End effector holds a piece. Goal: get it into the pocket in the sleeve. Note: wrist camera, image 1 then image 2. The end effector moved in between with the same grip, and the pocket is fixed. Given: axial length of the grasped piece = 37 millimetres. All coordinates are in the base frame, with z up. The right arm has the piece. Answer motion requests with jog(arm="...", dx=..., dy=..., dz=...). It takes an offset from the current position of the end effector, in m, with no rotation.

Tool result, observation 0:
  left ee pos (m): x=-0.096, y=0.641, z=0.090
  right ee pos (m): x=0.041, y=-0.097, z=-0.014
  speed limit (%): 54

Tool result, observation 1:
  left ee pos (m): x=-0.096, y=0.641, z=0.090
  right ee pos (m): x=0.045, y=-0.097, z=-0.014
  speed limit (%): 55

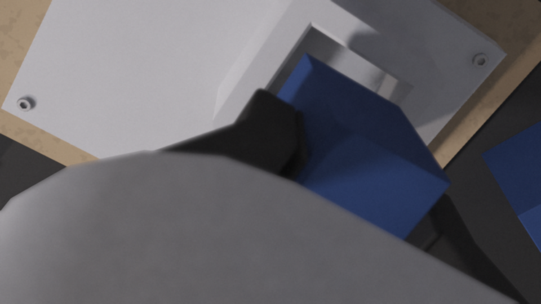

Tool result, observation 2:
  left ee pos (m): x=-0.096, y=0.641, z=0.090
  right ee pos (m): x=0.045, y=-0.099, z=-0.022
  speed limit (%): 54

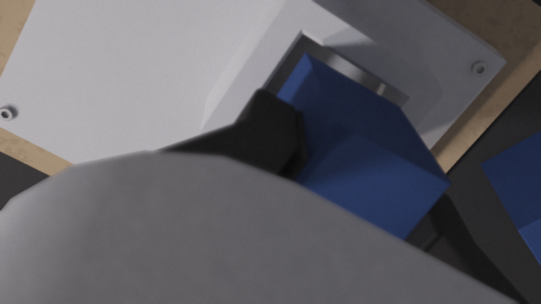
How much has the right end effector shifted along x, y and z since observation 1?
x=0.000, y=-0.002, z=-0.008
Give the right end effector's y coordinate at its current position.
-0.099 m
